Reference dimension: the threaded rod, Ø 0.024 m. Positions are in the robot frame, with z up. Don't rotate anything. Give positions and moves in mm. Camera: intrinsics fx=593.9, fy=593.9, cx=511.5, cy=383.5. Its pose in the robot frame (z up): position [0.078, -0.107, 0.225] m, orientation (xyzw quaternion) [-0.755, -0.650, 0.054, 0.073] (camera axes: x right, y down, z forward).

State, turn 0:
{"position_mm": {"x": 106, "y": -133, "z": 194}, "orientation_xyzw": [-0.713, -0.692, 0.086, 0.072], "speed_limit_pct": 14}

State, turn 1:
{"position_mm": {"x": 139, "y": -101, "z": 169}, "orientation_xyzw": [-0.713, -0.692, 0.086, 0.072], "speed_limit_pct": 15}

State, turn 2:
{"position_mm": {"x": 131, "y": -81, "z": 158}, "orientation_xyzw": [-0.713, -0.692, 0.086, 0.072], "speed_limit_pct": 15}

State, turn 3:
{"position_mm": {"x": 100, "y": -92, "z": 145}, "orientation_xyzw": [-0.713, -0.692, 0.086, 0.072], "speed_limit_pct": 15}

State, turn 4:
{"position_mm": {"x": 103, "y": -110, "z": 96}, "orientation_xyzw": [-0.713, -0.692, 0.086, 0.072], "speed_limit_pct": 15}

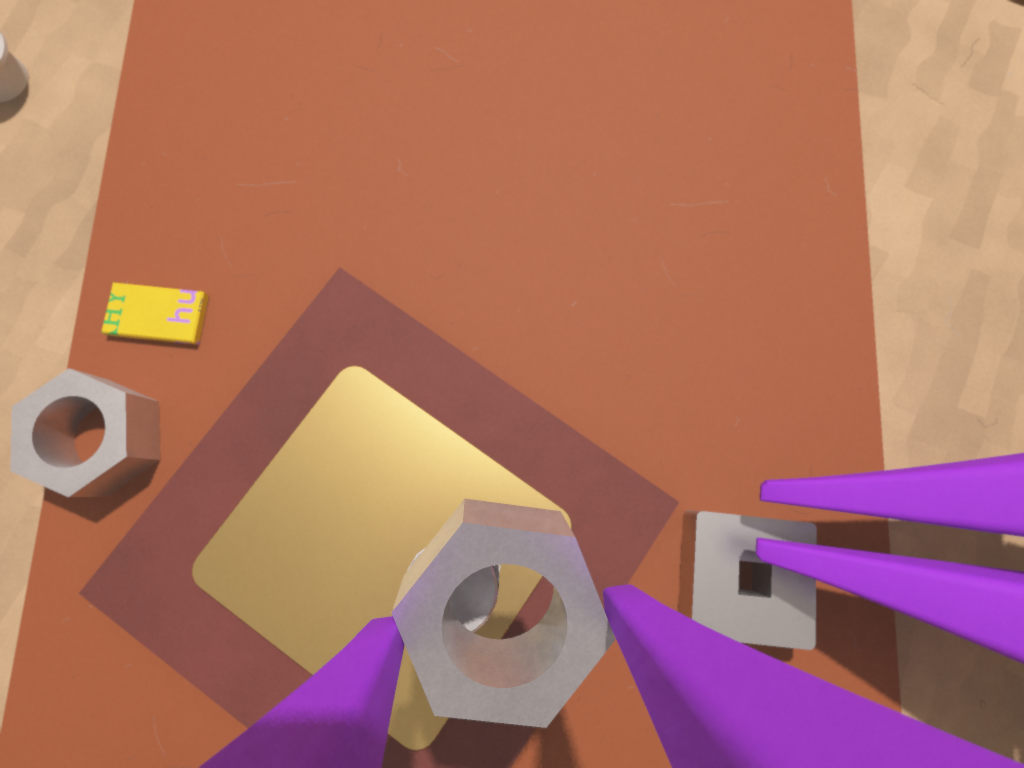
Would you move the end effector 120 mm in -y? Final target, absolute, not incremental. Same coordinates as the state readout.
{"x": 103, "y": -230, "z": 96}
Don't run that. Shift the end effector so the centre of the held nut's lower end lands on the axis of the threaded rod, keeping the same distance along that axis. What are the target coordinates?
{"x": 103, "y": -122, "z": 96}
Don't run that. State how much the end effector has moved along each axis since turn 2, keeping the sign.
{"x": -28, "y": -29, "z": -62}
